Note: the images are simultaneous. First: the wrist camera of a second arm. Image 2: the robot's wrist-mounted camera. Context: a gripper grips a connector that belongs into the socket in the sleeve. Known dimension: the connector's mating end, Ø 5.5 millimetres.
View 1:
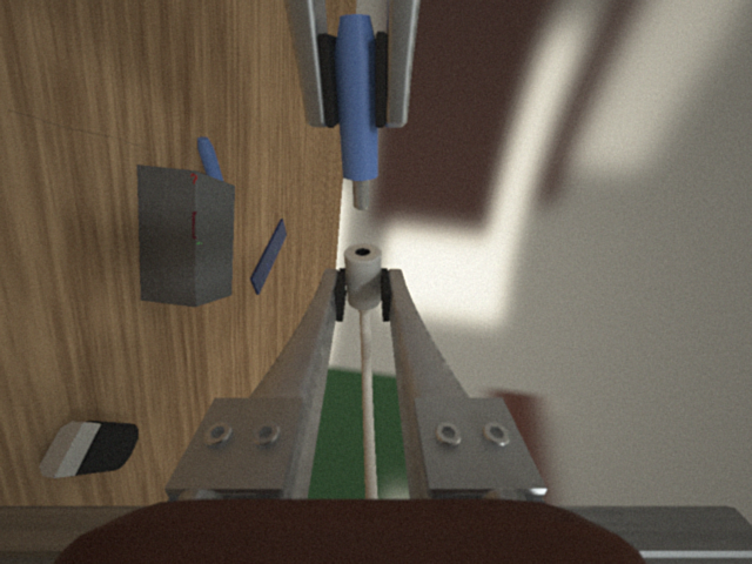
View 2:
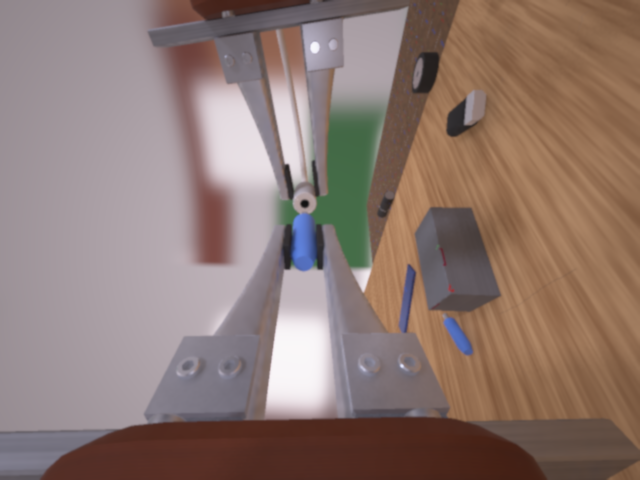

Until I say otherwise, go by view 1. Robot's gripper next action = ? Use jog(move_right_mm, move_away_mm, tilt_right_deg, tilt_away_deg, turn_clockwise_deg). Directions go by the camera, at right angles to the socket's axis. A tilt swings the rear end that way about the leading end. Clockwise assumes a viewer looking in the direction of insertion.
jog(-0.1, -0.1, 0, 0, 0)
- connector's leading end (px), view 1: [361, 208]
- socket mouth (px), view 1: [362, 252]
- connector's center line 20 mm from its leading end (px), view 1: [359, 144]
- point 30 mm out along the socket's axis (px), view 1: [359, 170]
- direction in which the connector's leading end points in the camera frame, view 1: [0.02, 0.78, 0.62]
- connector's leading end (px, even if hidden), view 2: [304, 215]
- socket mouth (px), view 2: [304, 203]
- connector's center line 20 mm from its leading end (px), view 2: [304, 231]
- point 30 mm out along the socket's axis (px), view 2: [304, 224]
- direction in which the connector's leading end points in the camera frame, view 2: [-0.02, -0.52, 0.85]
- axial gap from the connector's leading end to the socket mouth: 17.5 mm
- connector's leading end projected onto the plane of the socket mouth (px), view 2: [304, 204]
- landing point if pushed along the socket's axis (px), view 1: [362, 251]

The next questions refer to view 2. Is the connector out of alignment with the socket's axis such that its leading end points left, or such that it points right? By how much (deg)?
0 degrees
